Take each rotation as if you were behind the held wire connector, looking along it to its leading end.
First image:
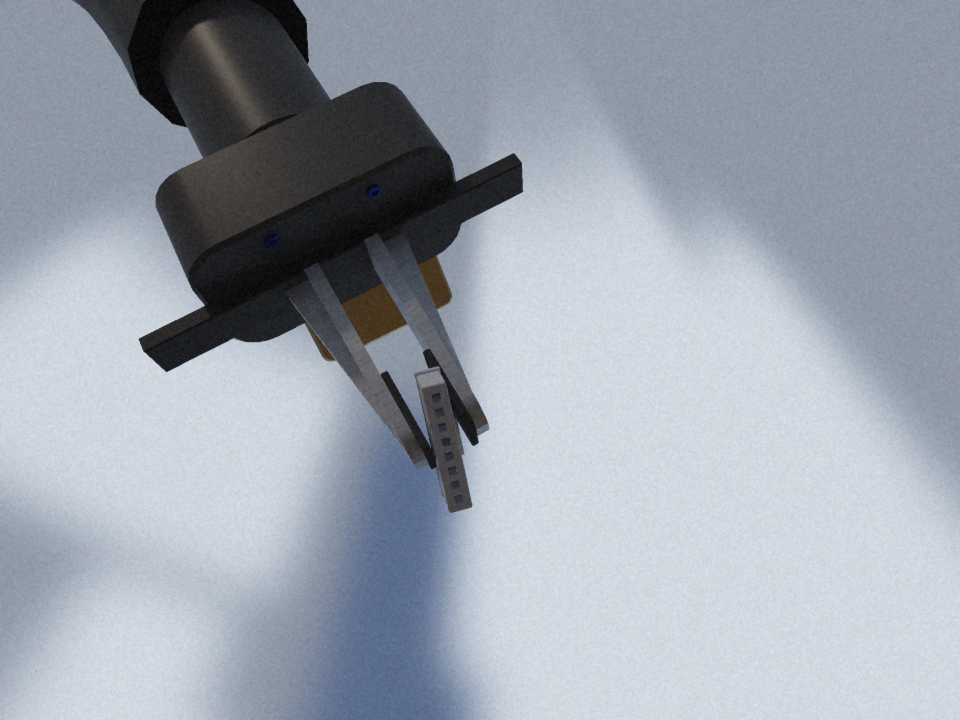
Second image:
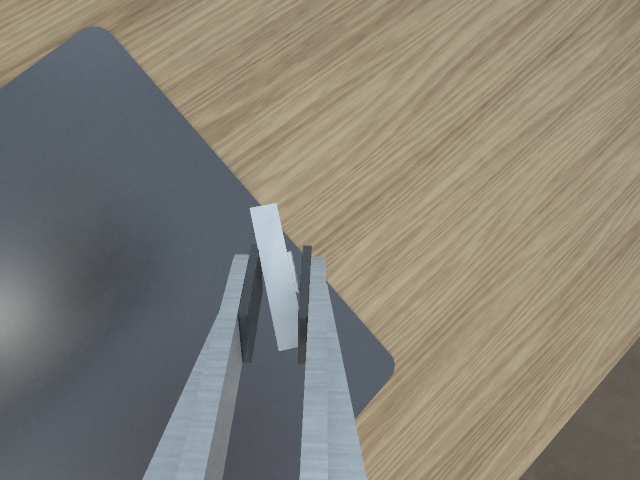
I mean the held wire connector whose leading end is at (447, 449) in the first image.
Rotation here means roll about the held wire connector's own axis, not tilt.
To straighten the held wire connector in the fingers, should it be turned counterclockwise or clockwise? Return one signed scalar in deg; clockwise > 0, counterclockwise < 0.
14.2
